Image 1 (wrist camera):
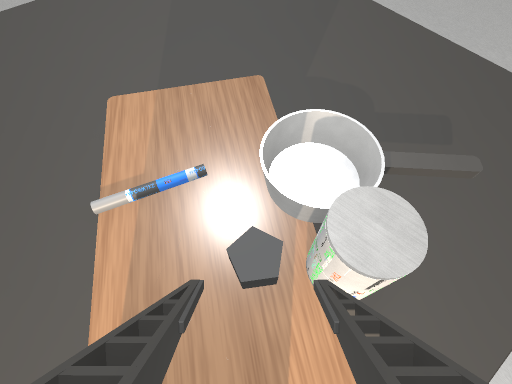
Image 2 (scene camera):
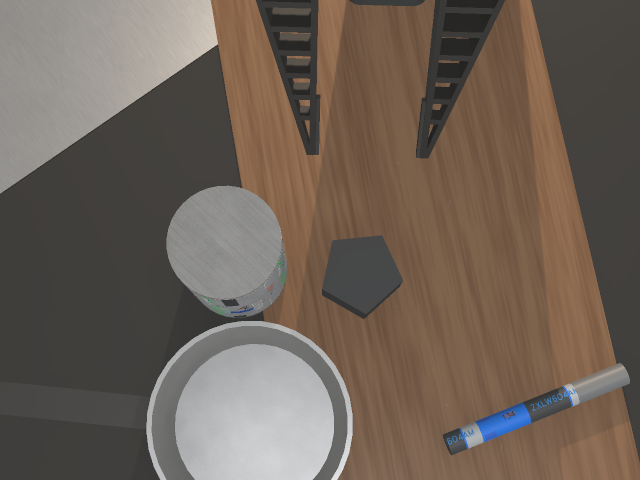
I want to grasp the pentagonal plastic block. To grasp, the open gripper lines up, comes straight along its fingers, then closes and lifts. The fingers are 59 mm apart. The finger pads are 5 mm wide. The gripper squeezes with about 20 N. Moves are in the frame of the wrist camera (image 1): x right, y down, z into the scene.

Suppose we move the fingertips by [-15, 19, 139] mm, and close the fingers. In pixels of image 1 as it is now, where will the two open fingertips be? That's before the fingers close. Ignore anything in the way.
[214, 258] and [271, 258]

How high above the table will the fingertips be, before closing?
21 mm

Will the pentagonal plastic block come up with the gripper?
No
